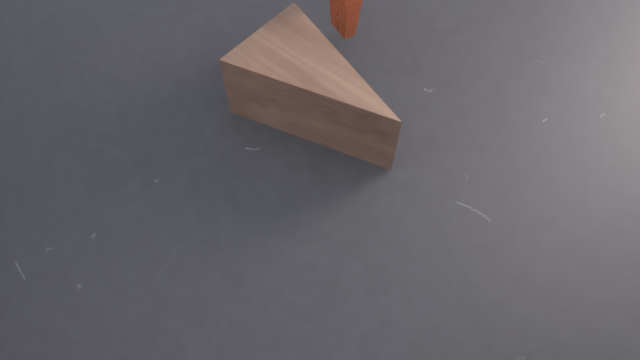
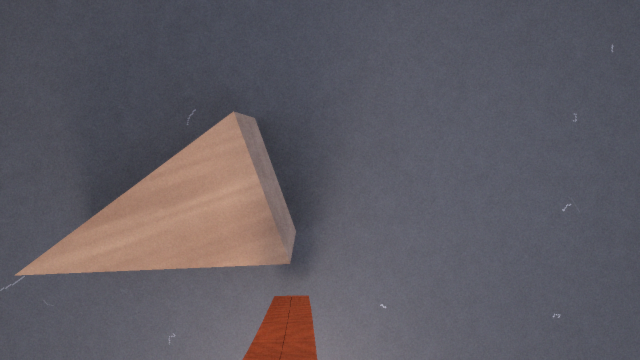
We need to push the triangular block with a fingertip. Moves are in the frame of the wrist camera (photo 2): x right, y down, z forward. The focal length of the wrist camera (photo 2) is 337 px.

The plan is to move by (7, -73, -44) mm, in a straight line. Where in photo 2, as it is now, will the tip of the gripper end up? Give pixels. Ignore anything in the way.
(303, 117)

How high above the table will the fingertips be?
42 mm

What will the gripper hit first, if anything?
The triangular block
